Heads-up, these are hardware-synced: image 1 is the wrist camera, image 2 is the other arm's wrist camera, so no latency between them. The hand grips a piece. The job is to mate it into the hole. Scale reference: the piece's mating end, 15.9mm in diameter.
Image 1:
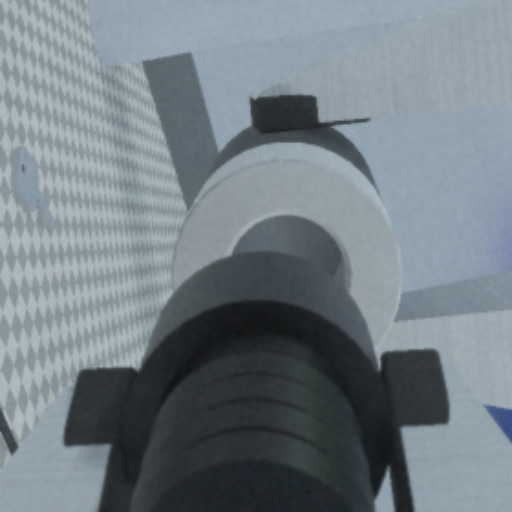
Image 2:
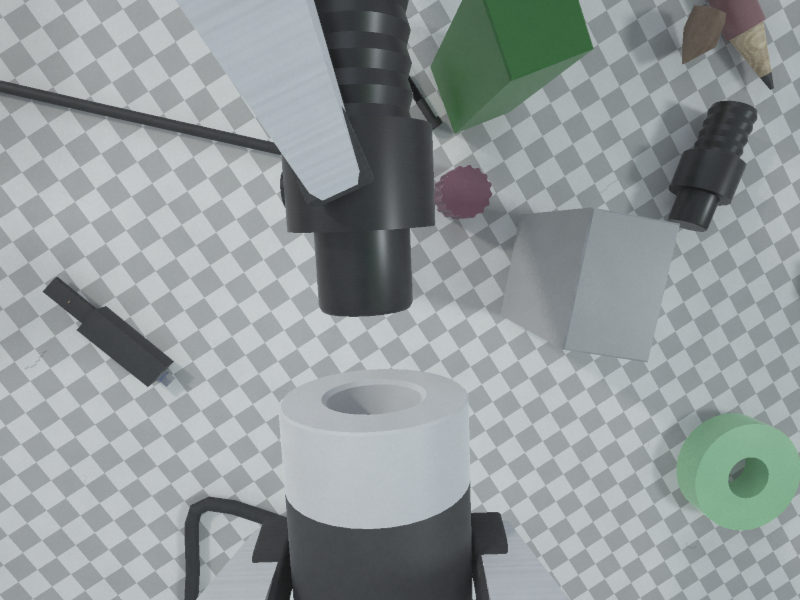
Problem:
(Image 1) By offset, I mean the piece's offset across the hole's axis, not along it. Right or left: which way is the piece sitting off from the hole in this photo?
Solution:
left

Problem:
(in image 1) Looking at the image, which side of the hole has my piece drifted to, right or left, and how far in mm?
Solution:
Left, 3 mm

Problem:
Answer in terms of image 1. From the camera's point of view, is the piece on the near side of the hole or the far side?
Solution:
The far side.

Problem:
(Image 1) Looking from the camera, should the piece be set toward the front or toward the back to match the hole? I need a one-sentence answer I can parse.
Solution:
It should be set toward the front.

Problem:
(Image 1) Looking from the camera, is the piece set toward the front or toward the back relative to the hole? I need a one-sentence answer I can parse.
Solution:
It is set toward the back.
